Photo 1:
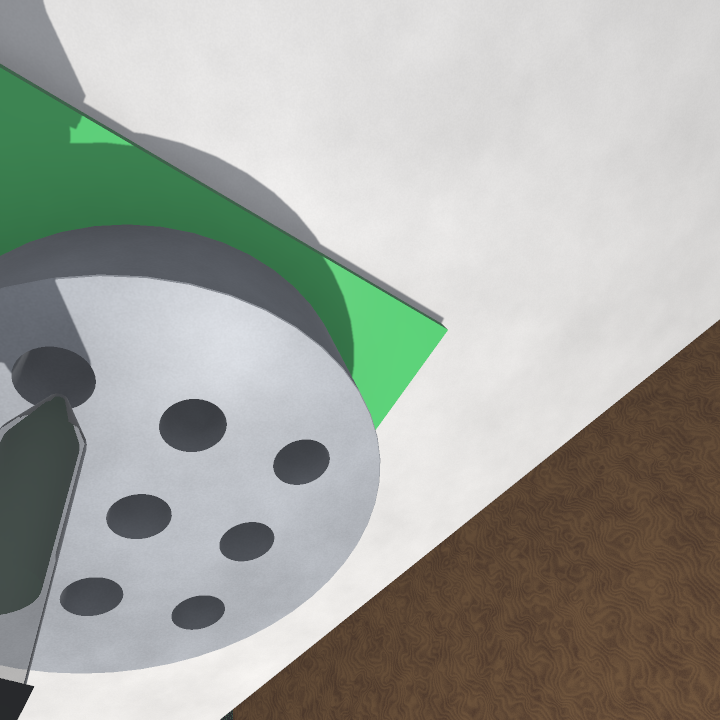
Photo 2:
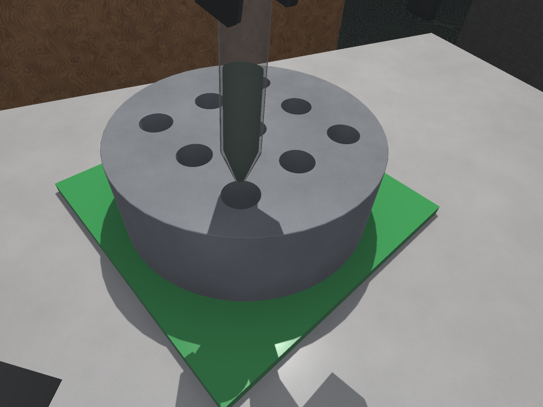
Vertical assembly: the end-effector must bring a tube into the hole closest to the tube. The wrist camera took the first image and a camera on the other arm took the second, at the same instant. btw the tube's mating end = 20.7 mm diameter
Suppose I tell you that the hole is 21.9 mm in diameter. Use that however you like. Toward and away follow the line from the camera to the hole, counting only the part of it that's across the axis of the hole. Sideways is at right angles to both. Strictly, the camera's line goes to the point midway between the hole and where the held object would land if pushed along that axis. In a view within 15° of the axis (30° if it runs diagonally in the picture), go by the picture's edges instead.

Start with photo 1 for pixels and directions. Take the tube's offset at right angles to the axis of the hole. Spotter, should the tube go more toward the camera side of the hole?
Yes

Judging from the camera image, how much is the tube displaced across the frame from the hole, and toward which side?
3.2 mm toward the right

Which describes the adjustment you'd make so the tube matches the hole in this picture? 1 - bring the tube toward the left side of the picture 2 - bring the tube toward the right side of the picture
1

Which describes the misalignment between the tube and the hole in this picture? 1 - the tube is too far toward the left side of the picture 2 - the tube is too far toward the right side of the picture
2

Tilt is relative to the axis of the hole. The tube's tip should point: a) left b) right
b

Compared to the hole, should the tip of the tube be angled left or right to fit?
Right.

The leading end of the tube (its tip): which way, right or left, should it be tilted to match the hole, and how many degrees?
Right, 3°

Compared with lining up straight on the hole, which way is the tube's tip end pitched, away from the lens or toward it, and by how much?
Toward the lens, 5°
